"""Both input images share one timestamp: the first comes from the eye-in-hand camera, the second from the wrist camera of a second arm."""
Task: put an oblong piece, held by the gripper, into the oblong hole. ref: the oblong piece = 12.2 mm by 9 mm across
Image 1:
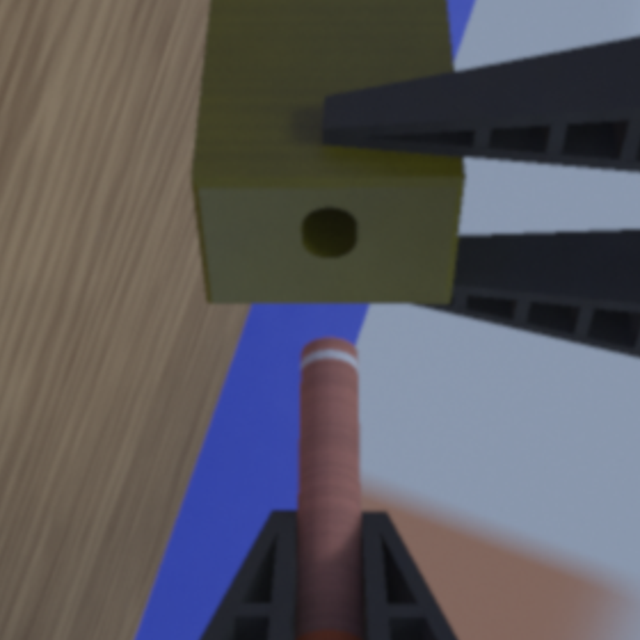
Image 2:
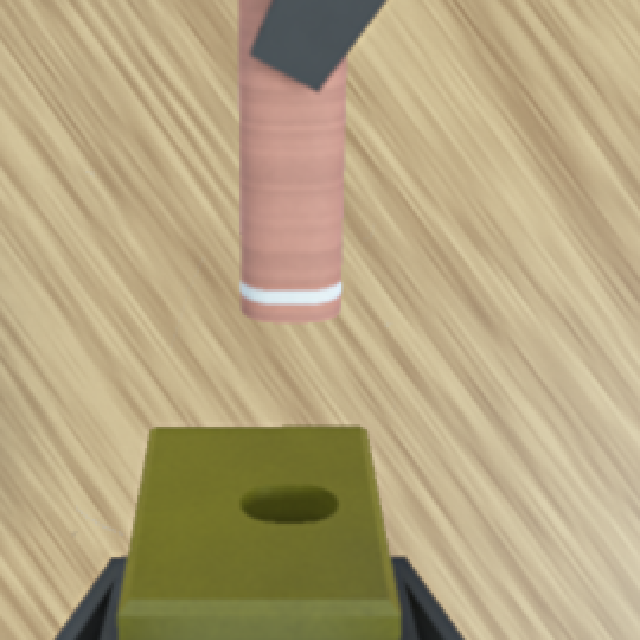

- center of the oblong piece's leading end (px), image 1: (329,361)
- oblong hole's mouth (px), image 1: (329,233)
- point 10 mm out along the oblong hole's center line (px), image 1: (329,277)
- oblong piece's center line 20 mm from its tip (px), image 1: (329,470)
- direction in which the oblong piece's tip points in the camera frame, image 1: [0.02, -0.77, 0.64]
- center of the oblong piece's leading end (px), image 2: (290,308)
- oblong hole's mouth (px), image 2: (289,503)
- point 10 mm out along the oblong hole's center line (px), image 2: (289,435)
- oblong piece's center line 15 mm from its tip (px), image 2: (291,189)
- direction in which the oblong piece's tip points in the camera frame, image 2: [0.01, 0.92, 0.39]
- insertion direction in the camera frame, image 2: [0.01, 0.92, 0.39]
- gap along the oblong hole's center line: 27 mm
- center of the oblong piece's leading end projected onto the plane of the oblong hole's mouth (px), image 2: (289,503)
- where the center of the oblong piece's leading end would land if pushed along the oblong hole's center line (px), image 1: (329,233)
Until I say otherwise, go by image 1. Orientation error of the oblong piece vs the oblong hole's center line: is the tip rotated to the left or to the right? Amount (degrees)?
0 degrees
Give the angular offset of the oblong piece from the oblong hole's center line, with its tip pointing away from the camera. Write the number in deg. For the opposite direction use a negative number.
0
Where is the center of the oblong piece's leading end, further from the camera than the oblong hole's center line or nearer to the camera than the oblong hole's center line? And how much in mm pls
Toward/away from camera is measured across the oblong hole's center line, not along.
0 mm
